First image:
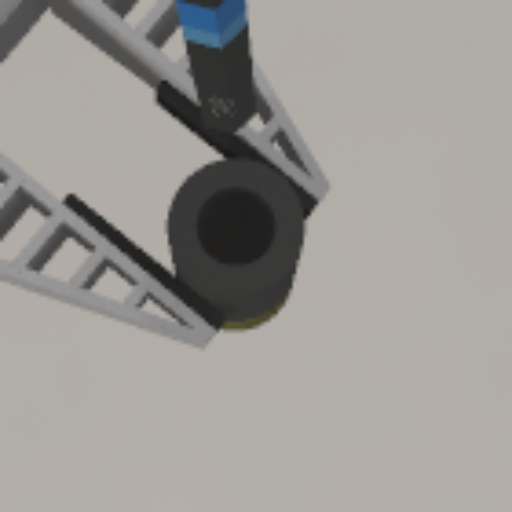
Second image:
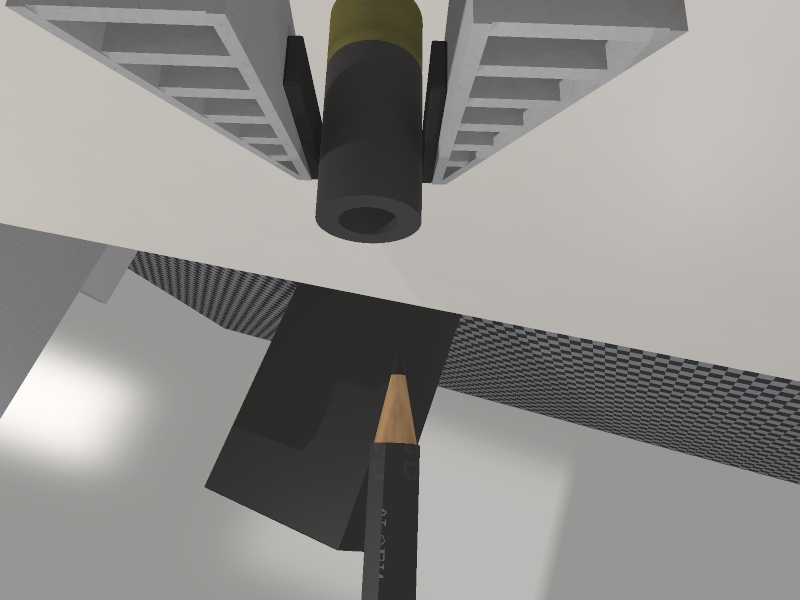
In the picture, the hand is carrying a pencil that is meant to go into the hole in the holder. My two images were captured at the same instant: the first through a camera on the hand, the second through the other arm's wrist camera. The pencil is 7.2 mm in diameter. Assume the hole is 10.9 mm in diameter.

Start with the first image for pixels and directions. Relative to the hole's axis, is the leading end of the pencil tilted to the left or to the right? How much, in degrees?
right, 2.1°
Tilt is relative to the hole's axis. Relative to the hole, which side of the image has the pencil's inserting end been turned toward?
Right
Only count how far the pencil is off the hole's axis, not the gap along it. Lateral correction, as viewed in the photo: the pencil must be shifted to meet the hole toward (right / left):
Right
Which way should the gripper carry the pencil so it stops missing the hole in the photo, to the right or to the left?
It should carry it to the right.
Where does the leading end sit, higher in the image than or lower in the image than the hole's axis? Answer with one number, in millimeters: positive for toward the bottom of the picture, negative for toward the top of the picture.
-8
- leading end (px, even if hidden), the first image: (231, 129)
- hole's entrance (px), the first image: (236, 226)
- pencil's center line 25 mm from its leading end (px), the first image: (223, 81)
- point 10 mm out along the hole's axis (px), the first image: (236, 213)
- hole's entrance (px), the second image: (368, 221)
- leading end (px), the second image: (399, 354)
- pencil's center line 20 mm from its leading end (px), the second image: (393, 494)
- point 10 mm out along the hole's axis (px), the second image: (366, 274)
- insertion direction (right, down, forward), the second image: [0.02, -0.95, 0.30]
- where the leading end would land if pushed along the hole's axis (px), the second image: (401, 207)
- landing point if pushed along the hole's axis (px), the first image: (230, 168)
